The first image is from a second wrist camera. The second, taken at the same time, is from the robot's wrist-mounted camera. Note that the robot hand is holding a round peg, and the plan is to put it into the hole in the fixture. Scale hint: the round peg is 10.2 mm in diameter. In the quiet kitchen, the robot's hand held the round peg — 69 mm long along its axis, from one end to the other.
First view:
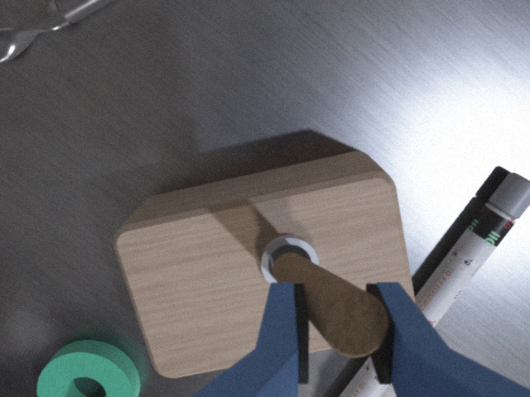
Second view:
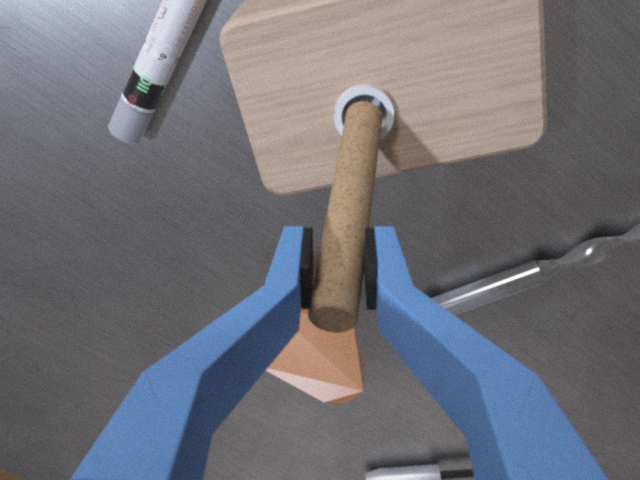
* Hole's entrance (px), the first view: [289, 265]
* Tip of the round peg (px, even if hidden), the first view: [290, 270]
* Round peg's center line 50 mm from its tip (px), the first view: [328, 301]
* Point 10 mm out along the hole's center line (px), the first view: [290, 279]
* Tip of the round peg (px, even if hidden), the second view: [364, 115]
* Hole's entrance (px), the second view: [364, 116]
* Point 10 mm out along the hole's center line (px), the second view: [365, 129]
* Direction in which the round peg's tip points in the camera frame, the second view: [0.14, -0.74, 0.66]
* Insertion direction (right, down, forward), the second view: [0.03, -0.52, 0.85]
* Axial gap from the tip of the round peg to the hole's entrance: 1.6 mm
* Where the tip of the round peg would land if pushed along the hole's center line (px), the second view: [364, 113]
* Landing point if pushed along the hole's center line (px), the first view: [290, 267]
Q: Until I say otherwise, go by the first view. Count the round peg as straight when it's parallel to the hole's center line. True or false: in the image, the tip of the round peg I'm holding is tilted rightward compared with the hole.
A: False
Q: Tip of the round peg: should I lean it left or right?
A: Right.
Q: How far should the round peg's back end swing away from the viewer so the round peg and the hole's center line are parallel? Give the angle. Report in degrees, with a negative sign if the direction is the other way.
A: +16.4
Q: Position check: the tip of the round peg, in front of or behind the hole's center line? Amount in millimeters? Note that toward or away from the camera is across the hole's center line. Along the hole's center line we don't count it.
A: Behind, 0.9 mm
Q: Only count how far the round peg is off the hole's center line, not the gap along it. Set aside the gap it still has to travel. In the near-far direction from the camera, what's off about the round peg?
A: It's too far from the camera.
